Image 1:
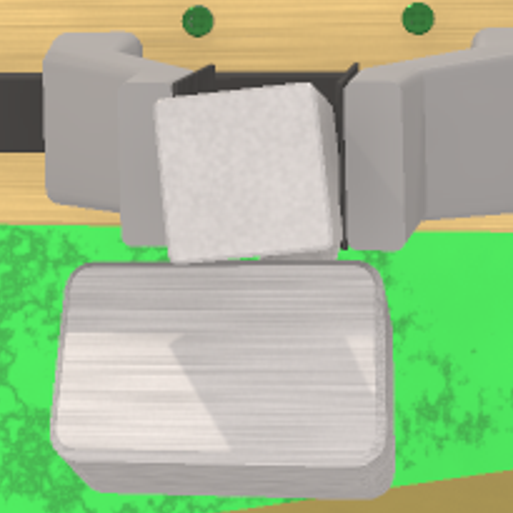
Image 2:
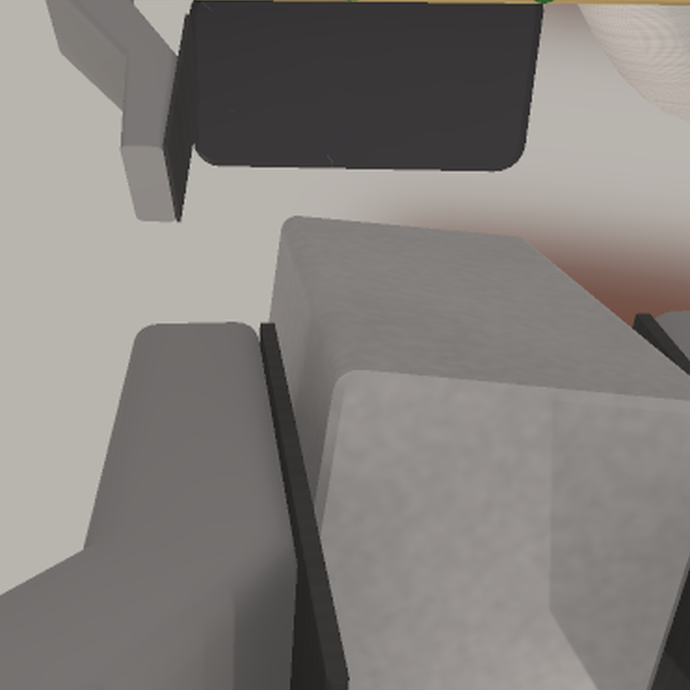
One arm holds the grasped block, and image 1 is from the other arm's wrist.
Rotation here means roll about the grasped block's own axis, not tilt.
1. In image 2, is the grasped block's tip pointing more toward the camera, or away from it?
Away

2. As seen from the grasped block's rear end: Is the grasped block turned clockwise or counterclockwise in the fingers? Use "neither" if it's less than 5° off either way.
Clockwise
